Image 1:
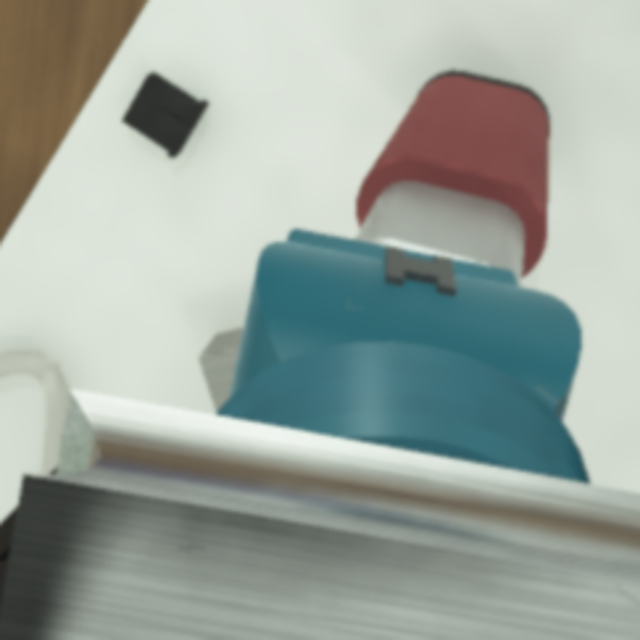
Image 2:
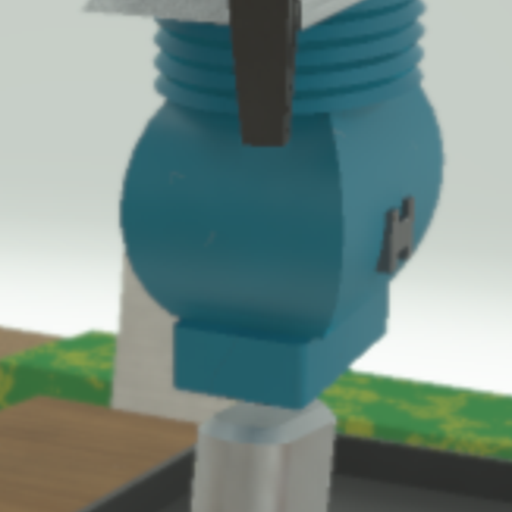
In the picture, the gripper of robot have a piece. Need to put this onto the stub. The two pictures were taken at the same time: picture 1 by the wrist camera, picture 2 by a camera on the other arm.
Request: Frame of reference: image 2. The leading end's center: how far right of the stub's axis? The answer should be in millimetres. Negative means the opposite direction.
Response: 1

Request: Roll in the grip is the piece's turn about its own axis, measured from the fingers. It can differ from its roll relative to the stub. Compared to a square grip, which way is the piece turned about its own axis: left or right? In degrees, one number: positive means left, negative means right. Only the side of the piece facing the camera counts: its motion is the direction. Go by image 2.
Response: 14

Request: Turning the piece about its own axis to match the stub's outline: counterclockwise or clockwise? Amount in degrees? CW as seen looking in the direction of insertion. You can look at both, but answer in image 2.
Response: Counterclockwise, 1°

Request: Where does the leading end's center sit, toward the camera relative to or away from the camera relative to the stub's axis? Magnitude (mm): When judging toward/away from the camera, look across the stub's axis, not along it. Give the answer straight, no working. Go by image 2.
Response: Away, 4 mm

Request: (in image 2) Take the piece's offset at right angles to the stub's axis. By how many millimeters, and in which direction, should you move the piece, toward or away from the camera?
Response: 4 mm toward the camera

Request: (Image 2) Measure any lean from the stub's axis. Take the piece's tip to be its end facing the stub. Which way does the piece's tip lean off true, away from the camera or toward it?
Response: Away

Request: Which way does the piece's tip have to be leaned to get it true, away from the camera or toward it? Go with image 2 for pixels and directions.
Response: Toward

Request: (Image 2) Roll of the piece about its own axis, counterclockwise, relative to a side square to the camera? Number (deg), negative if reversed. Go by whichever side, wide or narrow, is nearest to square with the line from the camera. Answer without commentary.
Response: -22

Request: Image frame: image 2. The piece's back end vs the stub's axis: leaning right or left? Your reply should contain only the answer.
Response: Left

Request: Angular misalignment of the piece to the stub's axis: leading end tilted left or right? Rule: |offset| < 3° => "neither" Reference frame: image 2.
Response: Right
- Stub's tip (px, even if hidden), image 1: (426, 297)
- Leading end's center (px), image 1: (390, 308)
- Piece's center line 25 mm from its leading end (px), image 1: (392, 420)
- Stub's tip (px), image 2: (269, 409)
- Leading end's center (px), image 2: (283, 360)
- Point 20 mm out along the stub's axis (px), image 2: (284, 253)
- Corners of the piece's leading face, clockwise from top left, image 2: (169, 390), (267, 314), (390, 332), (302, 412)
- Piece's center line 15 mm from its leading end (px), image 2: (285, 248)
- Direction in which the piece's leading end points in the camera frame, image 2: [0.02, 0.93, 0.37]
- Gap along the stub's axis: 6 mm
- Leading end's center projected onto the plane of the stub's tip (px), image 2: (279, 403)
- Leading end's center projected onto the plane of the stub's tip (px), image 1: (397, 291)
